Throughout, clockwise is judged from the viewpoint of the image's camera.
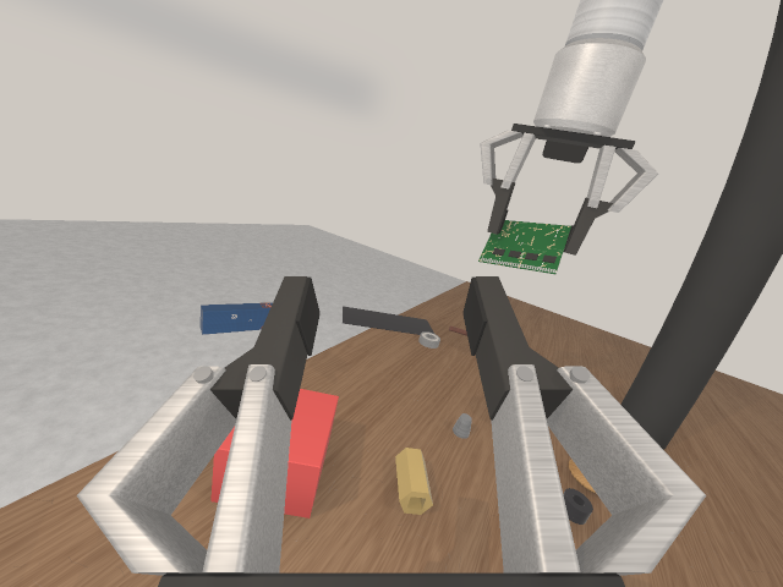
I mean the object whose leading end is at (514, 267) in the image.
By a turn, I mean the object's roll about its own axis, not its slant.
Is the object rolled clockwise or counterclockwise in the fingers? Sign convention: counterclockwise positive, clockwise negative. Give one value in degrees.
13
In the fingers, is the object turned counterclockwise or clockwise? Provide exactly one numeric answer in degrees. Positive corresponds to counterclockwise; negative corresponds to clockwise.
13
